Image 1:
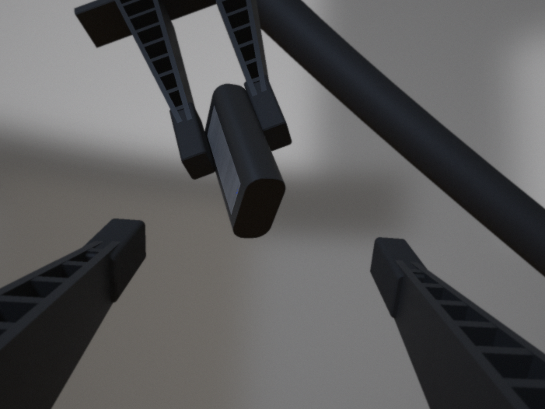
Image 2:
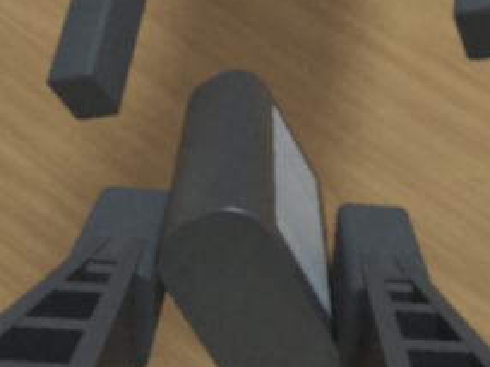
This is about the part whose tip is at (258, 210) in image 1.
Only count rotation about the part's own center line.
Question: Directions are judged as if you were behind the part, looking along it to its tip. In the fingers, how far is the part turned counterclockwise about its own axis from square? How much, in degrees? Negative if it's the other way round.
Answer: 31.8
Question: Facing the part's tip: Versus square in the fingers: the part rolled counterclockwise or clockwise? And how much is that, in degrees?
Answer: 31.8° clockwise
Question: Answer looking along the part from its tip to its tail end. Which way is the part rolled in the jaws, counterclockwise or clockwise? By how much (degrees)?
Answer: 31.8° clockwise
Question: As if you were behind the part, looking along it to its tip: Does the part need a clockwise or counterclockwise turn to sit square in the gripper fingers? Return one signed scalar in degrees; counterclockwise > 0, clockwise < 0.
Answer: -31.8
